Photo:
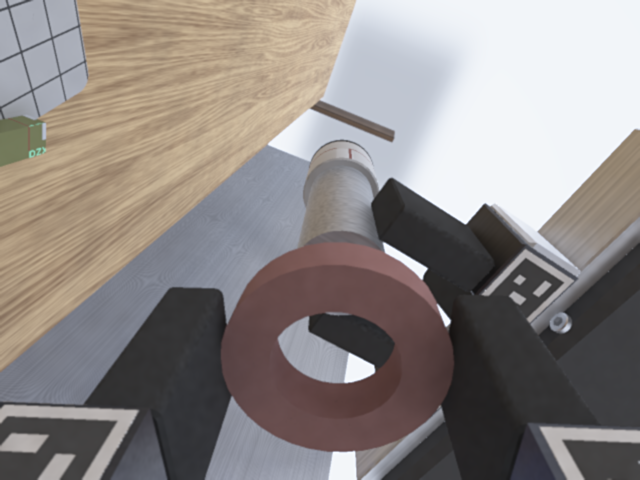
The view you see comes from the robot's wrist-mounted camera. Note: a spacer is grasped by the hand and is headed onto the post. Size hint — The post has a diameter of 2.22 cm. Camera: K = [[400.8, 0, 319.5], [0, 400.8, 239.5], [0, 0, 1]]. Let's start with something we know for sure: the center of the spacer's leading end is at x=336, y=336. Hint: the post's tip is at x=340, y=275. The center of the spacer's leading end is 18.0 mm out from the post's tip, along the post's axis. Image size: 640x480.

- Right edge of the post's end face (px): x=389, y=275
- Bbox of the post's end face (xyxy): [292, 230, 389, 315]
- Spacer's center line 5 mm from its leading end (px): x=335, y=353
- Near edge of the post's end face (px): x=341, y=230
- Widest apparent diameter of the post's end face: 97 px
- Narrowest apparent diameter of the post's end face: 84 px
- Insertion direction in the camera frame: [0.05, -0.42, 0.91]
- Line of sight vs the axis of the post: 30 degrees
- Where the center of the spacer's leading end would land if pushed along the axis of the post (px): x=337, y=287
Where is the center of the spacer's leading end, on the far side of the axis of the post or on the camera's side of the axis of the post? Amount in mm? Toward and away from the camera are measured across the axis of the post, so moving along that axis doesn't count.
Far side, 3 mm
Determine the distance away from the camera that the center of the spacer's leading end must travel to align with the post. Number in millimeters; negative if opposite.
-3
